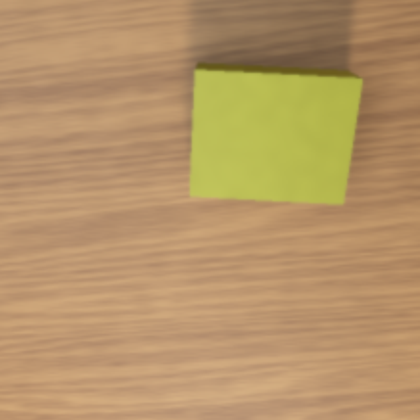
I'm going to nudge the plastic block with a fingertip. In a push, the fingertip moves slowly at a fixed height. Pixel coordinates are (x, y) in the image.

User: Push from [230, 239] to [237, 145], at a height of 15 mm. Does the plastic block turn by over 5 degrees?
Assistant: Yes
